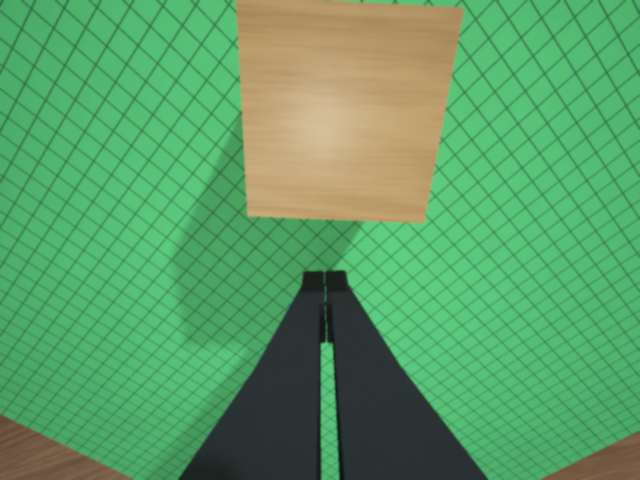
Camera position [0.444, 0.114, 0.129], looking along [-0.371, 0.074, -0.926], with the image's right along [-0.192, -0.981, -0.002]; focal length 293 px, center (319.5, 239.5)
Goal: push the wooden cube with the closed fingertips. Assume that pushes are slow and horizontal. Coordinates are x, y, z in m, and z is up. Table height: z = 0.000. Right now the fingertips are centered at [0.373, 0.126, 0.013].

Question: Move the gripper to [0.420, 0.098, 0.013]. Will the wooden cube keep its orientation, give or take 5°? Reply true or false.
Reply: false

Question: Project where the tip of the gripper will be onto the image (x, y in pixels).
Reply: [372, 178]

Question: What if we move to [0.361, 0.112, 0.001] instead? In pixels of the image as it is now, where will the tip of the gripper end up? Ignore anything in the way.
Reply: [355, 291]
